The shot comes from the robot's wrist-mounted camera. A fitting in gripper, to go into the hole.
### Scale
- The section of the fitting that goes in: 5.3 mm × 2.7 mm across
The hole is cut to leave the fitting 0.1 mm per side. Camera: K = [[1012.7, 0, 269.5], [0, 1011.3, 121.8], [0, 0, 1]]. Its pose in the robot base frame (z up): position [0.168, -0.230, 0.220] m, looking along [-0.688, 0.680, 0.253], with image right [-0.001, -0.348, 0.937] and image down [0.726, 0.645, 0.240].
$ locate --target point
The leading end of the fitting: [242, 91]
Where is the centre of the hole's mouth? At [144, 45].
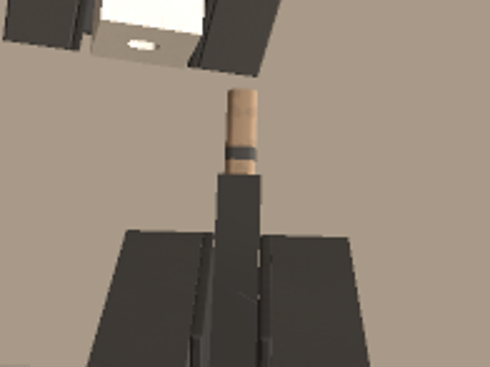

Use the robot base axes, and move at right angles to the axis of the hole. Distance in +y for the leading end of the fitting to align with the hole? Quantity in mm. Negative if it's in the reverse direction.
4.5
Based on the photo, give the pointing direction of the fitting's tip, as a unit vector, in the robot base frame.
[-0.93, -0.35, -0.10]
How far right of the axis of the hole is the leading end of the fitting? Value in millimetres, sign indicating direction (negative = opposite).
17.8
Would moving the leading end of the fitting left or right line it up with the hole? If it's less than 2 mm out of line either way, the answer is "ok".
Left
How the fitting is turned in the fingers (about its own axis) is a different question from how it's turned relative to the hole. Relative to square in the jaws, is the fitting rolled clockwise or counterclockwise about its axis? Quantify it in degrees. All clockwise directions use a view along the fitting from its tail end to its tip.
Can't tell exactly from this view: probably between 8° clockwise and 31° counterclockwise. A closer look or another angle would help.
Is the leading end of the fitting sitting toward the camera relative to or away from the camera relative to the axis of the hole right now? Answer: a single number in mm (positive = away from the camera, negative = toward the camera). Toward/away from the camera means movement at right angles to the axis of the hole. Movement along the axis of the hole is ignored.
0.0
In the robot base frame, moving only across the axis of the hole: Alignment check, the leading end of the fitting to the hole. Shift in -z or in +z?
-z
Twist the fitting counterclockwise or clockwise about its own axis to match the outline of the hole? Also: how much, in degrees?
Unclear from this view: somewhere between 36° clockwise and 4° counterclockwise. A closer look or another angle would help.
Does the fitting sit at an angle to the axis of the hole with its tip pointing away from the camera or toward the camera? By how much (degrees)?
1° away
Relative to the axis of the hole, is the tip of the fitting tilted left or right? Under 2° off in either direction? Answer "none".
none
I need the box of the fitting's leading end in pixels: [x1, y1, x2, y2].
[227, 88, 257, 95]
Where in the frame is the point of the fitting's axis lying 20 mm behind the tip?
[238, 200]
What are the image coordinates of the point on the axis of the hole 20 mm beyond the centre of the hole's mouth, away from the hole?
[136, 150]
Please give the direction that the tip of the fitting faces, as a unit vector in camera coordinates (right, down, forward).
[0.02, -0.92, 0.38]
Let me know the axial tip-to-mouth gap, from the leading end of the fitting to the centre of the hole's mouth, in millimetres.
7.8
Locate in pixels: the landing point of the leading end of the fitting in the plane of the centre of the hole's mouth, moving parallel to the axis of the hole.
[244, 51]
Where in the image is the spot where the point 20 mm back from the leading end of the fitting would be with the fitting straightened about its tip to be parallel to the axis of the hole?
[238, 200]
